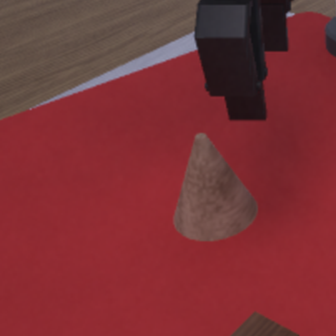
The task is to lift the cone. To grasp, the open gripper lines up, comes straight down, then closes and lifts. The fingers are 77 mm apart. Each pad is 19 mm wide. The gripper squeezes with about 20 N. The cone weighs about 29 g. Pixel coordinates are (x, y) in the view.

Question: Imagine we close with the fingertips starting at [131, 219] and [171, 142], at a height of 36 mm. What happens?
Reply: The fingers miss it, and close on air.
